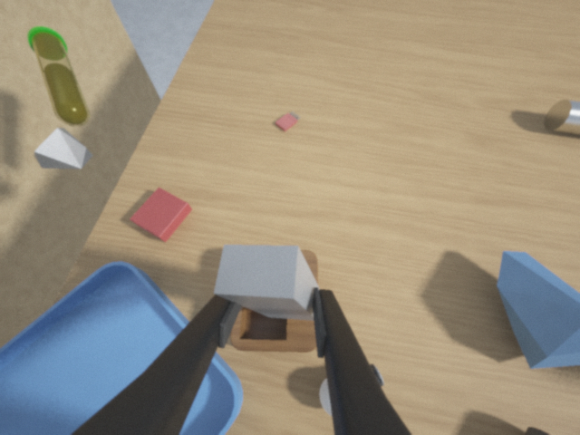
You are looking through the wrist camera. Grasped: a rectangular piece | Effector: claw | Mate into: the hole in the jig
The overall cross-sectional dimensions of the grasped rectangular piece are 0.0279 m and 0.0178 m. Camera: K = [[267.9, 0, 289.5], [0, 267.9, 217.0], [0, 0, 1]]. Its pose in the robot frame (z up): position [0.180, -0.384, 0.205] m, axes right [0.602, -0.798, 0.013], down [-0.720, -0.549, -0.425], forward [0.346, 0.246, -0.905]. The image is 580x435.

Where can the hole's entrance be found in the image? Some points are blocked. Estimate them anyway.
[263, 323]
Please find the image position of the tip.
[294, 302]
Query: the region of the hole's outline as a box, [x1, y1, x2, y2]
[239, 307, 287, 340]
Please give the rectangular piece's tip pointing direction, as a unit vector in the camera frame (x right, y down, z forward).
[0.20, 0.44, 0.87]
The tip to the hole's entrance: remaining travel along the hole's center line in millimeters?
Hard to tell from nearly end-on: probably 7 to 26 mm. A look from the side would settle it.
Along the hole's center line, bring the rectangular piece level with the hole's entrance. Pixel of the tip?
[293, 306]
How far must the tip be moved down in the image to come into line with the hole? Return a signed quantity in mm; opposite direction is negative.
+10.0
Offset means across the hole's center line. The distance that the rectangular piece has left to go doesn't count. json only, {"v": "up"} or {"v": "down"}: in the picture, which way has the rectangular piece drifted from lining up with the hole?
{"v": "up"}
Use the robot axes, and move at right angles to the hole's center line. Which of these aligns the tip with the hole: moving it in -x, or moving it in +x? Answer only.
-x
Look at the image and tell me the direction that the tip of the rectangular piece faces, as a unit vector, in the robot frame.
[0.11, -0.19, -0.98]
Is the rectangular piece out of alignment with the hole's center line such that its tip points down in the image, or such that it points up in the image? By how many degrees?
2° down
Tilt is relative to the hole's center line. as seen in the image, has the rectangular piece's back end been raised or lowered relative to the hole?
it's been raised.
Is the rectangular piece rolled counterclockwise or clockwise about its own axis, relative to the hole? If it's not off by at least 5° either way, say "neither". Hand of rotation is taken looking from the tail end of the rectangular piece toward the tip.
neither
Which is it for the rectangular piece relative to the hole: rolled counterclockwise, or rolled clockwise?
Clockwise
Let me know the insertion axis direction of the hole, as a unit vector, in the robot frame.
[0.00, 0.00, -1.00]
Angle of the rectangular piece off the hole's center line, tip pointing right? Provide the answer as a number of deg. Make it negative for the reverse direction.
+12
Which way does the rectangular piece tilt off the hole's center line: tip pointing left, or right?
Right
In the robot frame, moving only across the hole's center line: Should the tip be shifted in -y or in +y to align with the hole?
+y
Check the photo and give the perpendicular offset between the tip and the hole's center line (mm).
21.0
